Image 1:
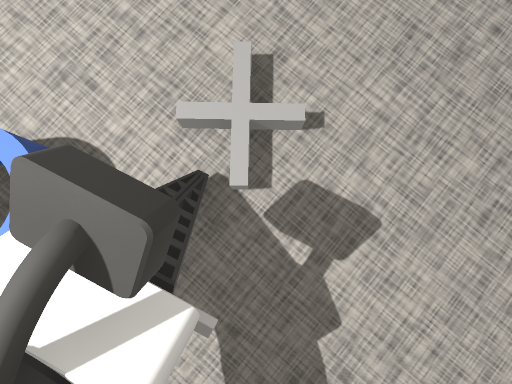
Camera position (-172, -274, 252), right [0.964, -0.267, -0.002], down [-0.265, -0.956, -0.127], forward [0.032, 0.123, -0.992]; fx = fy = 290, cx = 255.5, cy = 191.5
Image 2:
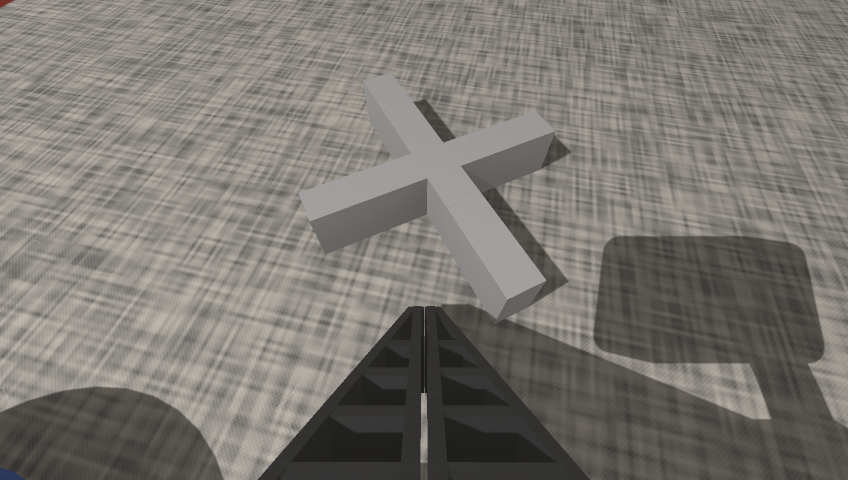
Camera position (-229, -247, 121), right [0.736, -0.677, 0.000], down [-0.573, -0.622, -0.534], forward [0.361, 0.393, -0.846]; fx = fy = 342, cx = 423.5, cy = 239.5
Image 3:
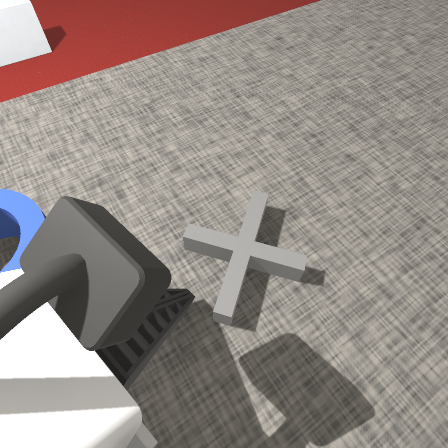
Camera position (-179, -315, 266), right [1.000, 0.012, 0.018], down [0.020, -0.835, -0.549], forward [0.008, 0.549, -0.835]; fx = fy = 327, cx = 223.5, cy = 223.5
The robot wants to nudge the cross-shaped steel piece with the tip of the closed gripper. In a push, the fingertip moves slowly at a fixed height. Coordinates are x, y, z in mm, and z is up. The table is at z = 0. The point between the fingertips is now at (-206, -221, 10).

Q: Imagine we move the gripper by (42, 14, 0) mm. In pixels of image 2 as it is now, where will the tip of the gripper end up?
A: (479, 232)

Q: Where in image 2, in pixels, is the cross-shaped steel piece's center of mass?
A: (434, 179)

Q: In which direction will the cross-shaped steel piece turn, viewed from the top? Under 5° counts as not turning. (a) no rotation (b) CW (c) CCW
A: c

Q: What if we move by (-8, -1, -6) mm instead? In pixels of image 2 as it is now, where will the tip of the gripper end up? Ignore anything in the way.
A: (408, 352)
